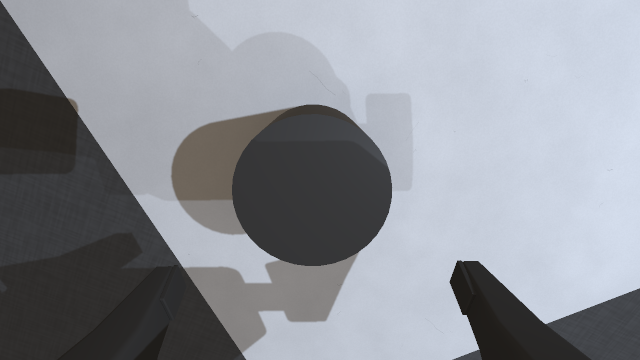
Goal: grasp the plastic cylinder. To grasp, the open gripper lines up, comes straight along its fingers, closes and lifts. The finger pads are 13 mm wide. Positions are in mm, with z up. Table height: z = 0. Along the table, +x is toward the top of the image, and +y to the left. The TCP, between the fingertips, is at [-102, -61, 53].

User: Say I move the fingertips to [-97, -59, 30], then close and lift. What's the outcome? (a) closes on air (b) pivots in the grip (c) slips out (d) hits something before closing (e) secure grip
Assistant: c
